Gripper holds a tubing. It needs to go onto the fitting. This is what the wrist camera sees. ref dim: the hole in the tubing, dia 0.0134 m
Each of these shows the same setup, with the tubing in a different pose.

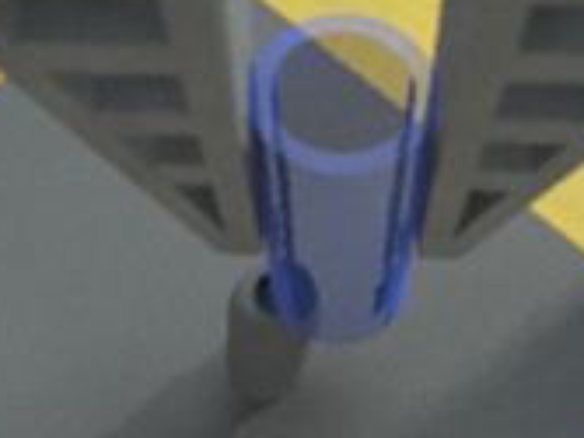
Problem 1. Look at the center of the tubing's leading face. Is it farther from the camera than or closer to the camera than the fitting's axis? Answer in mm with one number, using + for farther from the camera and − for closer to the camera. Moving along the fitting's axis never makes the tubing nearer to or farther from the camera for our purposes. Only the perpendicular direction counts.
2.8

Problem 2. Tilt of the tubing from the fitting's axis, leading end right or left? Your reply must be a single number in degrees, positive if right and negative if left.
5.9
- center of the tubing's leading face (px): (338,282)
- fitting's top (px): (278,292)
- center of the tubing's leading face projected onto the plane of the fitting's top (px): (337,285)

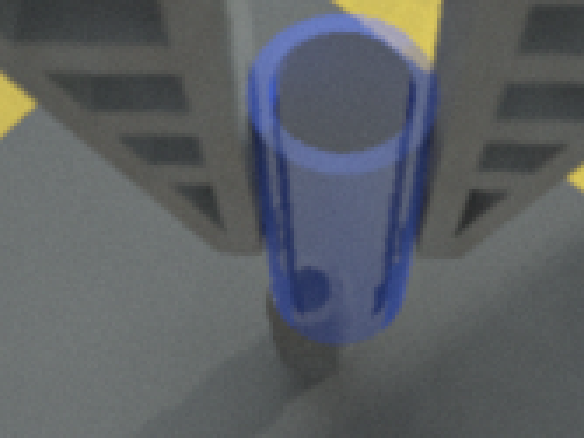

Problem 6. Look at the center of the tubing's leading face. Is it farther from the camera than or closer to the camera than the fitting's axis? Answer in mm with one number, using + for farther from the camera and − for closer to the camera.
-2.2

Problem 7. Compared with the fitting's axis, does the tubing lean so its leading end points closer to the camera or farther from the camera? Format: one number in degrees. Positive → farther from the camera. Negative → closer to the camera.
-5.2

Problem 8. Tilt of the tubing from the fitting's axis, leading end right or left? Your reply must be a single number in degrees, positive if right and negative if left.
-1.7
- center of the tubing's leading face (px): (338,282)
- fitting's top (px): (307,289)
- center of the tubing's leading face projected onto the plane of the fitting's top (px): (339,301)

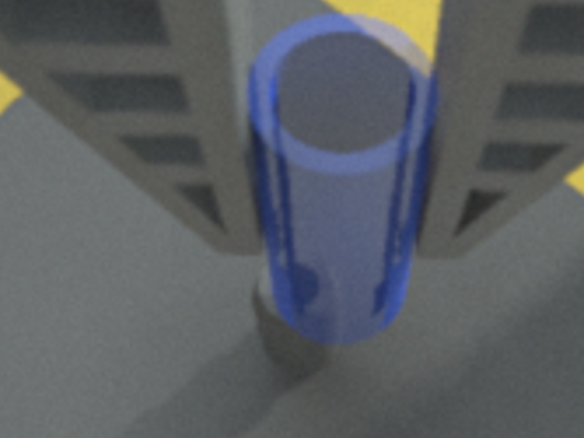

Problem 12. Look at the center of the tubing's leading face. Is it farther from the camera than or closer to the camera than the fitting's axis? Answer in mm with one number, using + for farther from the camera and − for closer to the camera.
-1.9

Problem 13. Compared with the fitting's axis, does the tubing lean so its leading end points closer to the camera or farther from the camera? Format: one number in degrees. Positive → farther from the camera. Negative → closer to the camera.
-5.8

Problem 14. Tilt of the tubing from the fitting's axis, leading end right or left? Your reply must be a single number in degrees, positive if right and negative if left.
-0.3
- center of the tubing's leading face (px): (338,282)
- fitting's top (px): (296,285)
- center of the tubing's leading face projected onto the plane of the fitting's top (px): (338,296)

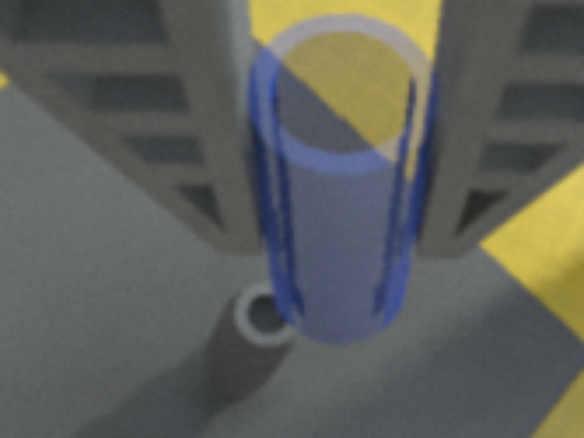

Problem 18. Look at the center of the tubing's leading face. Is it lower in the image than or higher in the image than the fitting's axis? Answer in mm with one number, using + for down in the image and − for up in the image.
3.0

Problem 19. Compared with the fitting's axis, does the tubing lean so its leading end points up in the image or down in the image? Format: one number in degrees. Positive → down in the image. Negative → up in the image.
4.3

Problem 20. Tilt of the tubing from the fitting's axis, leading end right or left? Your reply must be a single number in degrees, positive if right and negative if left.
13.4
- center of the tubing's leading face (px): (338,282)
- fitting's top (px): (267,313)
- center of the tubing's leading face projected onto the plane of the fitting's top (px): (298,335)

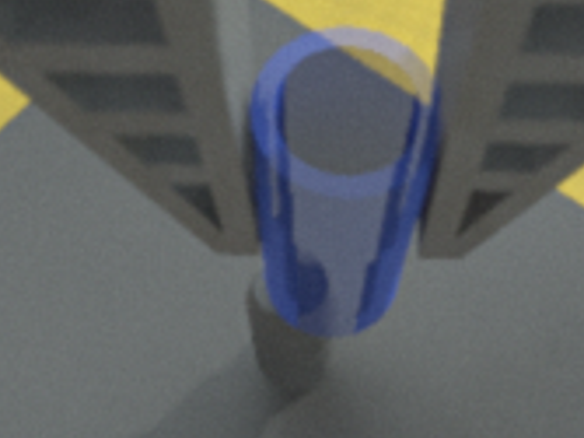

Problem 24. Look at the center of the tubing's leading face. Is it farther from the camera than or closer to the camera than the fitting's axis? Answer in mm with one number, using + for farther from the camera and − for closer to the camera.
-0.3

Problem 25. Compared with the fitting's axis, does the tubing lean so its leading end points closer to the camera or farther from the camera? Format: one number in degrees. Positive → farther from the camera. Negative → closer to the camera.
4.2

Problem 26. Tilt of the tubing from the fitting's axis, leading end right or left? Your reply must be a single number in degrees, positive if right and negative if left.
-1.6
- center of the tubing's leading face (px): (331,273)
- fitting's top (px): (290,282)
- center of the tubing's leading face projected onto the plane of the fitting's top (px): (331,283)

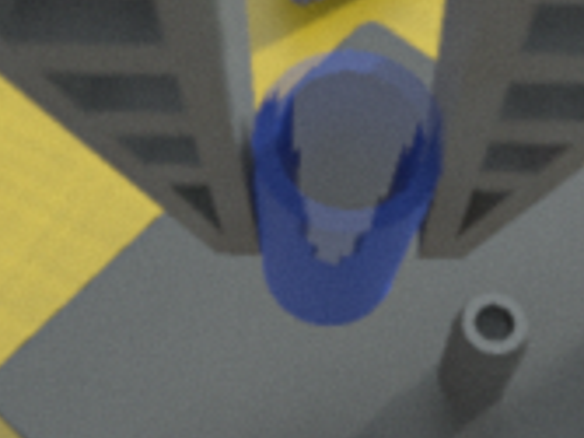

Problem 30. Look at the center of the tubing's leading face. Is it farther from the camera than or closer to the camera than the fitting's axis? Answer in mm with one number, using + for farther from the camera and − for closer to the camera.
-8.1

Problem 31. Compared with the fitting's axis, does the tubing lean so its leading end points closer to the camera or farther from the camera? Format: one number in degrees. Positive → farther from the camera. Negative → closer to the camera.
9.2

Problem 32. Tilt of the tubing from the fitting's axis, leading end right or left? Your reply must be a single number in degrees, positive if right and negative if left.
-4.7
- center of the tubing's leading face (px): (329,261)
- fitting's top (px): (494,322)
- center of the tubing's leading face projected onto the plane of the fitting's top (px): (329,336)

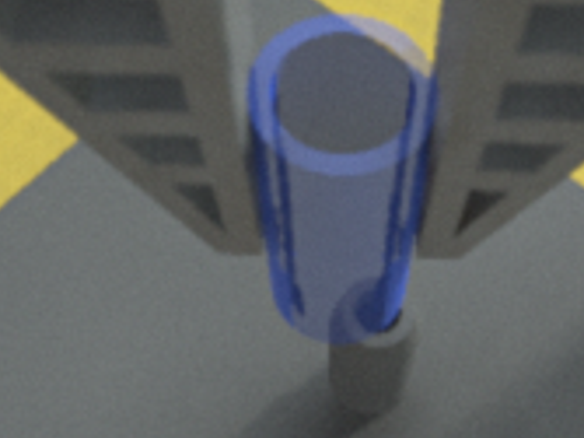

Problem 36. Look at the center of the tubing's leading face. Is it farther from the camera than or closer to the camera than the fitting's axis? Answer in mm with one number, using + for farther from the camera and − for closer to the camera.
1.9

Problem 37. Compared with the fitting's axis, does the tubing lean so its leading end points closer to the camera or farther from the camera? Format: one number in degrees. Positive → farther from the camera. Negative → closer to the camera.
0.1

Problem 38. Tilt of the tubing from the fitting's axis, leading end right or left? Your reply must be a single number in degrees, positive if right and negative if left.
-0.1
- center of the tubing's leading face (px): (338,281)
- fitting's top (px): (377,311)
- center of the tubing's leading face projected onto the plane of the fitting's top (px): (338,295)

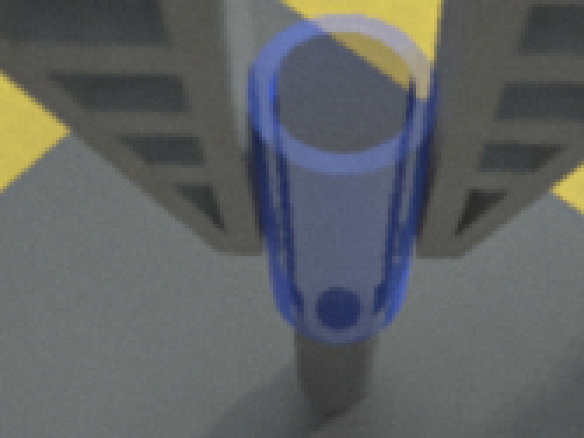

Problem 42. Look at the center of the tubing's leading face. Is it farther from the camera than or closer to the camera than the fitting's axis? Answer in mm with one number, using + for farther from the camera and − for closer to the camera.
0.0

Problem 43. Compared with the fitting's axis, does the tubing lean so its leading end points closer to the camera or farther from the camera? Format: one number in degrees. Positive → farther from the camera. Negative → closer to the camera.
0.0

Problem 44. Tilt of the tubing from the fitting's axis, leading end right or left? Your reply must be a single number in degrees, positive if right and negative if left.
0.0
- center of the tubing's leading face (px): (338,282)
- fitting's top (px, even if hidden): (338,308)
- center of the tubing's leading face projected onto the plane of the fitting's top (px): (338,308)
